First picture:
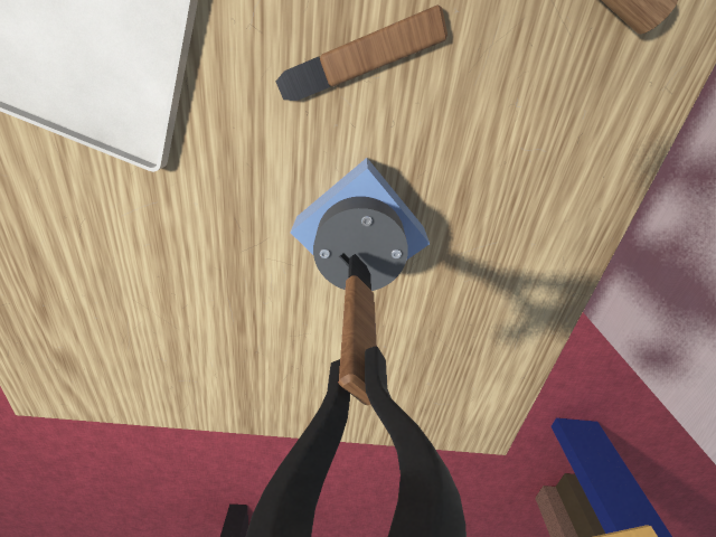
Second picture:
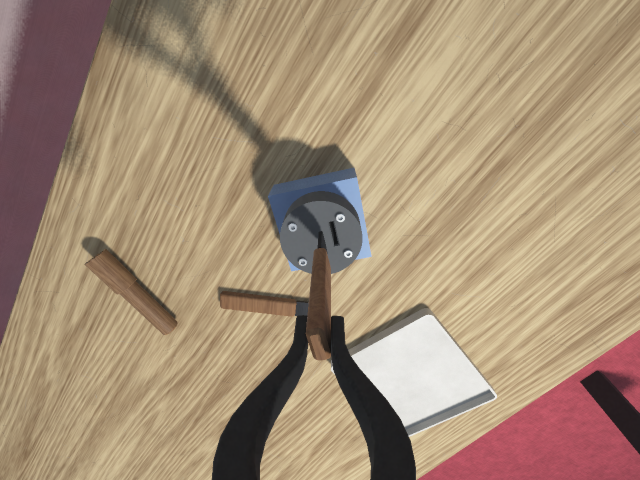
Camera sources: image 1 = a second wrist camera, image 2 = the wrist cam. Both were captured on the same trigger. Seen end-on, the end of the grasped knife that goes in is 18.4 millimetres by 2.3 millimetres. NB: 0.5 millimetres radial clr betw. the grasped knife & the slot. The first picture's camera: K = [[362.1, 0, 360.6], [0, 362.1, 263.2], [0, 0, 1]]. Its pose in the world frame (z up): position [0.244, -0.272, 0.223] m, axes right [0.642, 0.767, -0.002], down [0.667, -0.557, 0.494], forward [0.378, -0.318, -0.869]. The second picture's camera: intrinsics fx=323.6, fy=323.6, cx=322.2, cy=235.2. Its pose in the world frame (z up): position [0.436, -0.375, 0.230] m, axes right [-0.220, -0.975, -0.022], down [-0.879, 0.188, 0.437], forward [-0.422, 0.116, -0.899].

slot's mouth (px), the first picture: (351, 265)
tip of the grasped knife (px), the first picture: (360, 260)
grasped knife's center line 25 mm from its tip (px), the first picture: (360, 280)
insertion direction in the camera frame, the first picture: [0.00, -0.49, 0.87]
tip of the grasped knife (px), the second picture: (323, 237)
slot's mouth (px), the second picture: (333, 233)
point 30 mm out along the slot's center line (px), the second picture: (334, 253)
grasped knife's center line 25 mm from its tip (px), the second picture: (322, 254)
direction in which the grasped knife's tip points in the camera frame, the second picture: [0.02, -0.44, 0.90]
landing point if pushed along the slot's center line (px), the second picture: (323, 236)
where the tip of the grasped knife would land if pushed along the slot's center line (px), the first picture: (360, 258)
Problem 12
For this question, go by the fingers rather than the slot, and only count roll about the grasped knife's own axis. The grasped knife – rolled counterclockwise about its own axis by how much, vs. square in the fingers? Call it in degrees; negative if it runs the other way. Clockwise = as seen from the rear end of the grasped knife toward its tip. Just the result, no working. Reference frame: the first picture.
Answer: +13
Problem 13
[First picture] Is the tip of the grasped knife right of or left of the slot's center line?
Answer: right
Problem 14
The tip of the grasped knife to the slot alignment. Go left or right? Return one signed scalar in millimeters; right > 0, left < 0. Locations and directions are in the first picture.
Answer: -6
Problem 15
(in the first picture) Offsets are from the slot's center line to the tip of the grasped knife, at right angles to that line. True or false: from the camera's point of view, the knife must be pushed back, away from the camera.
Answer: True
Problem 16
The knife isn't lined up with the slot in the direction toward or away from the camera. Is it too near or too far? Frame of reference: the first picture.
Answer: Too near
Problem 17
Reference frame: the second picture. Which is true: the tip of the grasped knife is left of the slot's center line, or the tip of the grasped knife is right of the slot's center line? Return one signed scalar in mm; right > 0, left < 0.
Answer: -8
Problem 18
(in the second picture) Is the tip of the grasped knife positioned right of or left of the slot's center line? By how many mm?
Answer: 8 mm left
